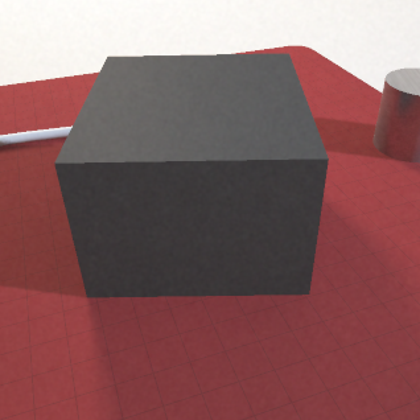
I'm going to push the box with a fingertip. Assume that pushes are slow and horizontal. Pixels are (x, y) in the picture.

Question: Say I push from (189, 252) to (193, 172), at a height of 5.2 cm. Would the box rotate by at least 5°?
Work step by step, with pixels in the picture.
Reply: In the picture, it goes mostly up.
The center of mass is at (198, 163). Projected to the push's height, it's at (196, 124).
The push's line passes through the center of mass.
Pushing up, through the center of mass, slides it with almost no turn.
Answer: No.
